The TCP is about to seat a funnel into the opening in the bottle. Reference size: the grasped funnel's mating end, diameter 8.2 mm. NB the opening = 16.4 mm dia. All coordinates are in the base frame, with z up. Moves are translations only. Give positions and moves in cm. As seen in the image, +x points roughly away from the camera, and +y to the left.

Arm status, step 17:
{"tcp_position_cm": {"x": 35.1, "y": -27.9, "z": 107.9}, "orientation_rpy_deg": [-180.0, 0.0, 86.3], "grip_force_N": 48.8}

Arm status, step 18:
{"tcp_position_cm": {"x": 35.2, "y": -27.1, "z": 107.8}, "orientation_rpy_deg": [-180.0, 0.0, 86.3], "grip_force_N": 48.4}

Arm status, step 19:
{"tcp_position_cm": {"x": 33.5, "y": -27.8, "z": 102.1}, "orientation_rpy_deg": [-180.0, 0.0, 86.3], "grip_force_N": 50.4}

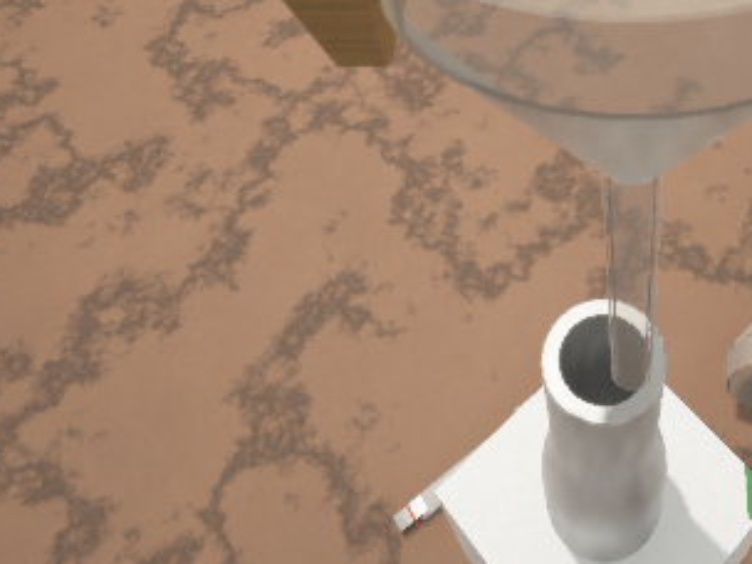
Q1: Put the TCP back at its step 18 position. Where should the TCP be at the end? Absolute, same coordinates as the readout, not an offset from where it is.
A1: {"x": 35.2, "y": -27.1, "z": 107.8}
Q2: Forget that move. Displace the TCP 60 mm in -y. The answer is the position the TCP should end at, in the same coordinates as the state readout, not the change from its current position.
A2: {"x": 33.5, "y": -33.8, "z": 102.1}
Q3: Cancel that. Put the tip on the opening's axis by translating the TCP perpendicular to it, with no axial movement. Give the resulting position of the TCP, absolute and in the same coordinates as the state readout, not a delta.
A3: {"x": 34.2, "y": -27.4, "z": 102.1}
